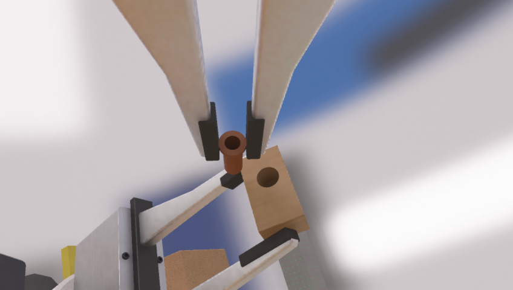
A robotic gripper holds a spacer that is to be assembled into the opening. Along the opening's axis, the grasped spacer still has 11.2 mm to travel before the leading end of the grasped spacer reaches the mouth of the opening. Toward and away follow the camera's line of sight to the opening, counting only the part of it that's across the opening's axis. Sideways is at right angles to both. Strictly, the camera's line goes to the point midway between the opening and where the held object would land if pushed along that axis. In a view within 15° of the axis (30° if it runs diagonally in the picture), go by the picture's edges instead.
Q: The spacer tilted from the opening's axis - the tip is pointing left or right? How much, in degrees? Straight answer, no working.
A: left, 13°
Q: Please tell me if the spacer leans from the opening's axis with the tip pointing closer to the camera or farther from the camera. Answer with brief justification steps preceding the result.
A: Tip at (233, 166)
20 mm back along its center line: (232, 147)
If it were straight, that would be at (219, 144)
The difference has a component of 8.0 px closer to the camera
At about 1.75 px/mm, that's 8.0 / 1.75 = 4.6 mm
Its rear end leans asin(4.6 / 20) = 13° that way, so its tip points farther from the camera
=> farther
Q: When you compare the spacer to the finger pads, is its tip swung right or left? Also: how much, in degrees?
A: 0°
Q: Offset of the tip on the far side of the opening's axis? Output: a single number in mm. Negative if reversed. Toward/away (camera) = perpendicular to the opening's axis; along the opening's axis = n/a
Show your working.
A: Tip at (233, 166), opening at (267, 177)
Gap along the axis ≈ 11.2 mm
Pushed straight in, it lands at (240, 176)
Its miss has a component of 13.8 px farther from the camera
Scale that way ≈ 1.65 px/mm
Offset = 13.8 / 1.65 = 8.4 mm
=> 8.4
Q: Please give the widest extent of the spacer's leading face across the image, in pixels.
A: 18 px
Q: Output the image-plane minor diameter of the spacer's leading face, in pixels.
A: 17 px
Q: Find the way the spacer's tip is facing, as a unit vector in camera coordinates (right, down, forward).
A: [-0.03, 0.46, 0.89]
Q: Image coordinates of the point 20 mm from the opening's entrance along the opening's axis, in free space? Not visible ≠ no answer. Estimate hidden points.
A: (257, 156)
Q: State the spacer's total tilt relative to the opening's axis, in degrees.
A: 19°
